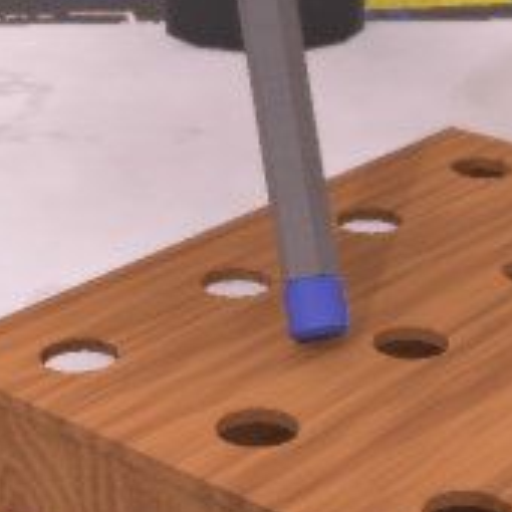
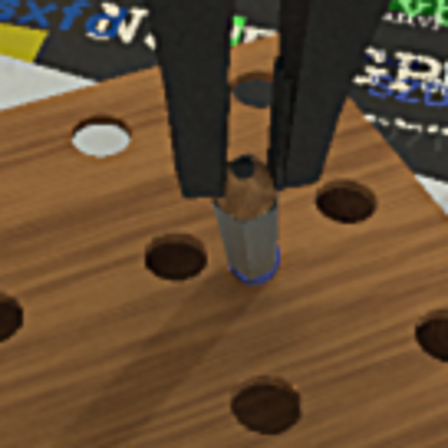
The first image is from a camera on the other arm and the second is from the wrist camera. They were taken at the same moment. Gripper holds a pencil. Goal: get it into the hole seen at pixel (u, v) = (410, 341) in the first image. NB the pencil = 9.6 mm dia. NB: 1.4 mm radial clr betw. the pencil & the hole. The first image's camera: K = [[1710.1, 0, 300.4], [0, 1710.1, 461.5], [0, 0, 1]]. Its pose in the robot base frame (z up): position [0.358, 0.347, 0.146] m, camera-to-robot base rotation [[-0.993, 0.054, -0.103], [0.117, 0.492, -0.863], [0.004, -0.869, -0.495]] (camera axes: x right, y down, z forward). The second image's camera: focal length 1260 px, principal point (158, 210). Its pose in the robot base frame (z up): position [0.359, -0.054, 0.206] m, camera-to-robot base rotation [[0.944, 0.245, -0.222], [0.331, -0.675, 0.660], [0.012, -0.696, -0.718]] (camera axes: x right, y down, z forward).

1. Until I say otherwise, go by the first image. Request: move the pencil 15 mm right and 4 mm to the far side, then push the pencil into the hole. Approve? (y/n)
No. Swing the pencil's tail end 10.5 deg right and 33.6 deg to the near side, pivoting on its lower end. Then make that move, and push it straight in.
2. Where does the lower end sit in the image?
(320, 337)
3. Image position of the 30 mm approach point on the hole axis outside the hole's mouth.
(417, 164)
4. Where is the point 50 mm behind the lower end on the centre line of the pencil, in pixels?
(271, 34)
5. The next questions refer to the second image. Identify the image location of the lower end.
(254, 260)
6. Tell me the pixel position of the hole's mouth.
(175, 255)
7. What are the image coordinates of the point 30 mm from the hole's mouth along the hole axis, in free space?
(179, 141)
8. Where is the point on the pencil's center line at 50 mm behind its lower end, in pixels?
(249, 218)
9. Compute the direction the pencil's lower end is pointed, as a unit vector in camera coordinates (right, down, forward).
[0.09, 0.17, 0.98]
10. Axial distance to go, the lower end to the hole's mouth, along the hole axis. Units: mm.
2 mm
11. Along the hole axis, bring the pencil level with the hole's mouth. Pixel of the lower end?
(253, 268)
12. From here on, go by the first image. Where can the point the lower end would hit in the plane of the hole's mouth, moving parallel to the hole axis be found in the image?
(319, 351)
